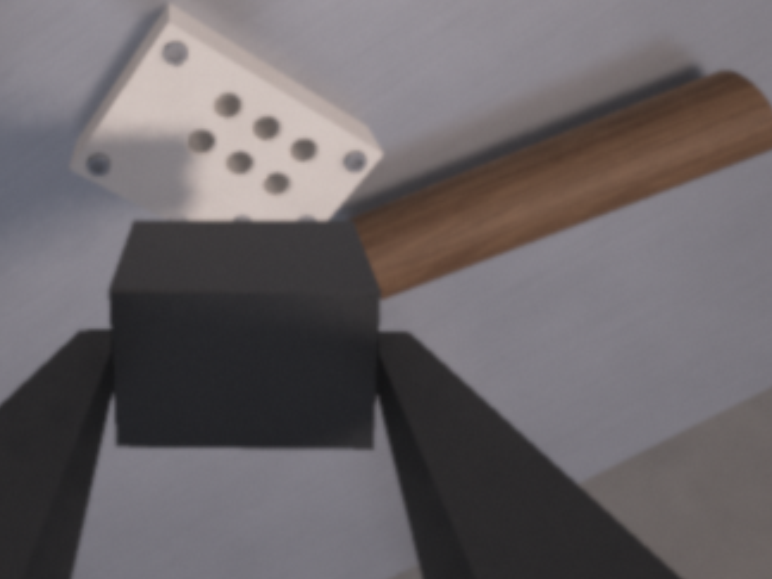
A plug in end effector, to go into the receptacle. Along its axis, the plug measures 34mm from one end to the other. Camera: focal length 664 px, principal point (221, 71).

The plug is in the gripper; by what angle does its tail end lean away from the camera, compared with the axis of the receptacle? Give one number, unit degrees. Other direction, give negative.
-11
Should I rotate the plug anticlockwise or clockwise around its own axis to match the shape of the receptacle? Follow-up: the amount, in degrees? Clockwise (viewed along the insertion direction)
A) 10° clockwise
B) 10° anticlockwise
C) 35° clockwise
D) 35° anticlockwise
C
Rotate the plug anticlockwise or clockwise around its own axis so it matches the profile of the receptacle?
clockwise
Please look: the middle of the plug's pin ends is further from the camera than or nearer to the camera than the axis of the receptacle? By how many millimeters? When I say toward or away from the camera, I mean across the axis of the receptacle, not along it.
4 mm nearer
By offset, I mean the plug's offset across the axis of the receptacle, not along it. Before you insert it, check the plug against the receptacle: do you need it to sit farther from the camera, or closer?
Farther
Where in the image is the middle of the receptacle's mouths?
(252, 147)
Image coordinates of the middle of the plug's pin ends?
(242, 256)
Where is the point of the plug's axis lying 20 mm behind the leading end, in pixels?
(243, 315)
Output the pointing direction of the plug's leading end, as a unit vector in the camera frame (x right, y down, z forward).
[0.02, -0.21, 0.98]
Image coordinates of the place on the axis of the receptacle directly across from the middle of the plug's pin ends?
(280, 267)
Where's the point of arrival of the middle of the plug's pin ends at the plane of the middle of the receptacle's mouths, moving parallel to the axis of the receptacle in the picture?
(224, 137)
